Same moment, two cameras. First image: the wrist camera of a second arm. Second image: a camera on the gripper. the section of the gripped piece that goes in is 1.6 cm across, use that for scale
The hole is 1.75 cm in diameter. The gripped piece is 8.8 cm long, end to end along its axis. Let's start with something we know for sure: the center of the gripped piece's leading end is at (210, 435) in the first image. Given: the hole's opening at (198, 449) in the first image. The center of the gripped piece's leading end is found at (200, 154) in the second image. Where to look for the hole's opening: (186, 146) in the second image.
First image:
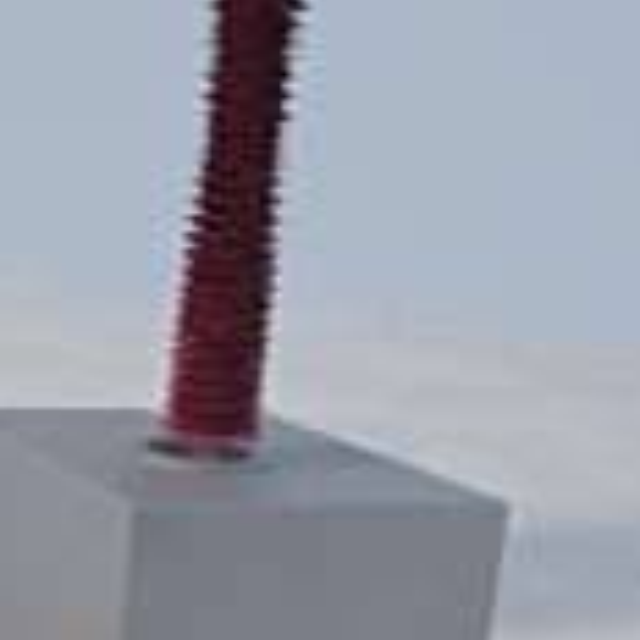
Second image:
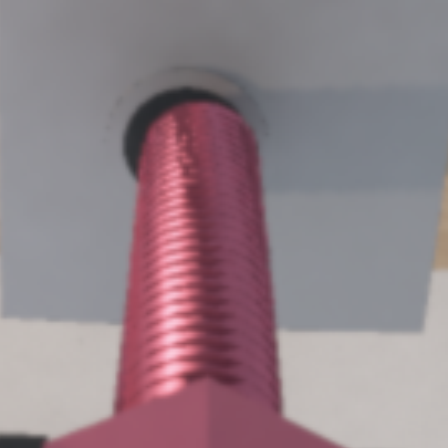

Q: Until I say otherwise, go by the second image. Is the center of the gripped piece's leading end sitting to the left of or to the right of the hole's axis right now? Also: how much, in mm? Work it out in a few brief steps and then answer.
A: Tip at (200, 154), hole at (186, 146)
Gap along the axis ≈ 2.3 mm
Pushed straight in, it lands at (200, 147)
Its miss has a component of 13.6 px to the right
Scale that way ≈ 7.36 px/mm
Offset = 13.6 / 7.36 = 1.8 mm
Answer: 1.8 mm right
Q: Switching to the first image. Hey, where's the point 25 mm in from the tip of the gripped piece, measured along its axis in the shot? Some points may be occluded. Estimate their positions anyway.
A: (228, 272)
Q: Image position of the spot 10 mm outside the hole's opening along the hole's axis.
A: (205, 385)
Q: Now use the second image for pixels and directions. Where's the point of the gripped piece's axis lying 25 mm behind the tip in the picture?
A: (200, 242)
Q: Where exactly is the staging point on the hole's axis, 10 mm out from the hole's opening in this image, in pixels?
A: (185, 178)
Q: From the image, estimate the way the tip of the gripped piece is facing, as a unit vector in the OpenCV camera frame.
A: [0.07, -0.29, 0.95]
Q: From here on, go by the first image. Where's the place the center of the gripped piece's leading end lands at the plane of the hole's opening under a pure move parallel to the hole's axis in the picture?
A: (208, 449)
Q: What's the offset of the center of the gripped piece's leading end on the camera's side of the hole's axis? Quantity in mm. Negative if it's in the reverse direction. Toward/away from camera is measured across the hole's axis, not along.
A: -0.9
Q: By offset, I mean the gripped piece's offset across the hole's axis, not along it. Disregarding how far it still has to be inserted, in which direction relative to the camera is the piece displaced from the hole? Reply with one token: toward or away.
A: away
